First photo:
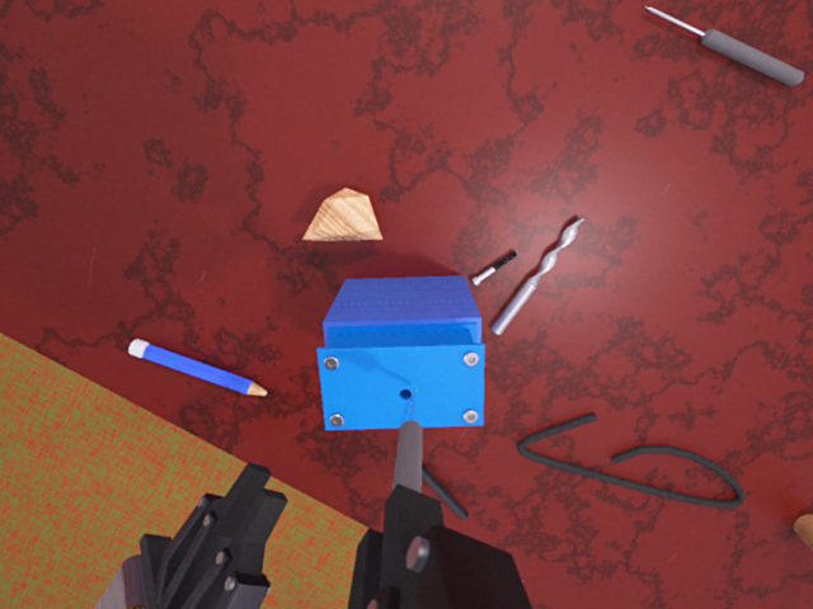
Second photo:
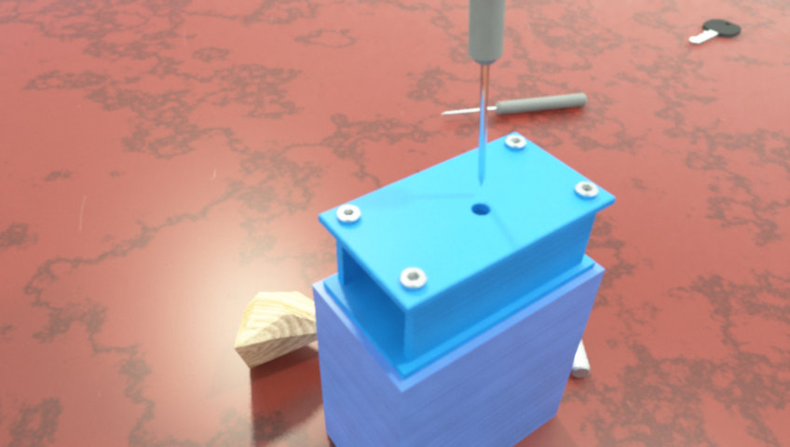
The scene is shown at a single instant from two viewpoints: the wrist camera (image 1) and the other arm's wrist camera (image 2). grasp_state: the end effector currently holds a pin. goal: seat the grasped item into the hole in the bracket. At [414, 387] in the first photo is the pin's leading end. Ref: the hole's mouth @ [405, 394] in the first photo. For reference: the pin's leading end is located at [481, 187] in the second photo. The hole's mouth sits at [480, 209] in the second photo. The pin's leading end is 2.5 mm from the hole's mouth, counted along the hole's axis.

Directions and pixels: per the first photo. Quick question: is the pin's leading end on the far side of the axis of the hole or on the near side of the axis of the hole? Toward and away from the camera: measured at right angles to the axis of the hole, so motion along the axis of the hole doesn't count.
Near side

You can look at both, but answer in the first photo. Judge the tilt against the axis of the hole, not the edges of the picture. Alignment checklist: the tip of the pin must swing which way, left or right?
left

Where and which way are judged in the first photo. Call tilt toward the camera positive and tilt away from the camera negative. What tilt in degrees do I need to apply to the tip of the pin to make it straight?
+5.2°

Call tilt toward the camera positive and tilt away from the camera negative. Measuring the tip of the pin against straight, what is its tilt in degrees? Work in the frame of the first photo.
-5.2°
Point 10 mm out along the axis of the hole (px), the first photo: [405, 407]
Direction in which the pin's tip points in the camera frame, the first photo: [0.02, -0.22, 0.97]
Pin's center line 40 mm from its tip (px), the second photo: [486, 34]
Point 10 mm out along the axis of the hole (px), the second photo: [485, 177]
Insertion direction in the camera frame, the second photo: [-0.02, 0.75, 0.66]
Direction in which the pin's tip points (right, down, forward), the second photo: [0.06, 0.79, 0.61]
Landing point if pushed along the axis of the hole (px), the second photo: [480, 194]
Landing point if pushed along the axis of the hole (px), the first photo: [414, 384]
